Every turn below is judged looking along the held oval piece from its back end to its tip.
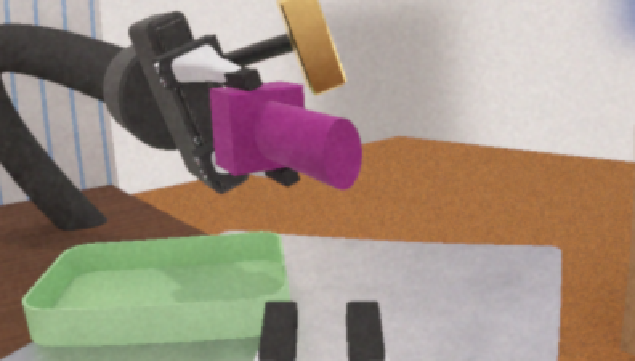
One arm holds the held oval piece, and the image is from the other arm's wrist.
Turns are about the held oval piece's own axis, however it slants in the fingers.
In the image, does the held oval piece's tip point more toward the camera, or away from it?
Toward
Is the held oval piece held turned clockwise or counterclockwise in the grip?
Counterclockwise
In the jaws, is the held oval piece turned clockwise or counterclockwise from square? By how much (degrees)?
19° counterclockwise
